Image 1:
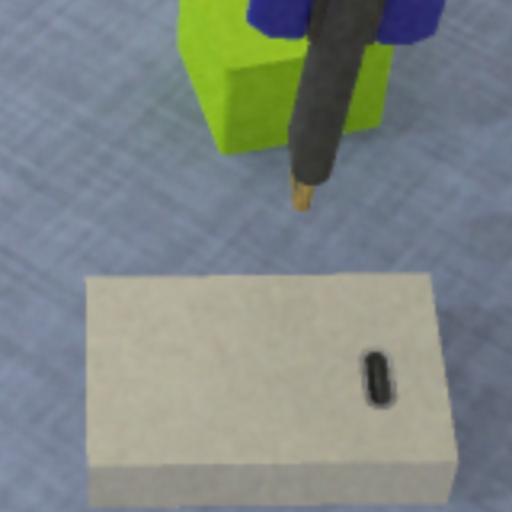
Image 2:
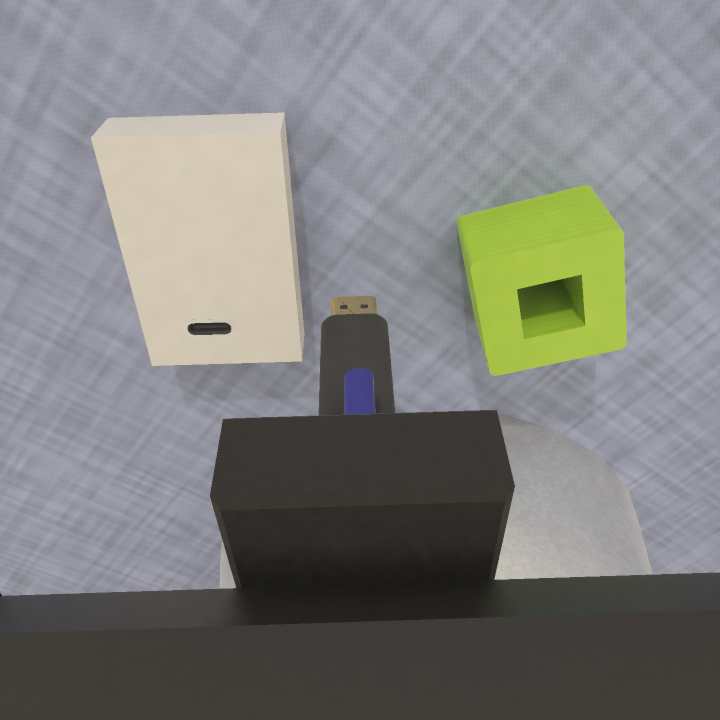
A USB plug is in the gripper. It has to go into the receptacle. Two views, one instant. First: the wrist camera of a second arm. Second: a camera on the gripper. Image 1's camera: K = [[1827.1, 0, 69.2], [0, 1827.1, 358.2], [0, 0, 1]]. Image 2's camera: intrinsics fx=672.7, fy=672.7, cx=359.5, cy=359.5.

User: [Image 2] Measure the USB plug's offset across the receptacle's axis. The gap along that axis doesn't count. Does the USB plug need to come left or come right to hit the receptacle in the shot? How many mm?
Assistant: Left, 26.2 mm
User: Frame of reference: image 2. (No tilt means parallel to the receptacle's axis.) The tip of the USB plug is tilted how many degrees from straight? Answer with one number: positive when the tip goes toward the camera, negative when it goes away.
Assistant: +5°
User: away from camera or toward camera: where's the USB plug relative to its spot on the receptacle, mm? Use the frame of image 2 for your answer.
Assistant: toward camera, 14.3 mm
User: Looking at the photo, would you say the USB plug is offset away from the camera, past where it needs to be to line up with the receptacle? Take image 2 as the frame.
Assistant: No
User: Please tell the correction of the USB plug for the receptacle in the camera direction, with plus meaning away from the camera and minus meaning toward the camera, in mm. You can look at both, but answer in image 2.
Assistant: +14.3 mm
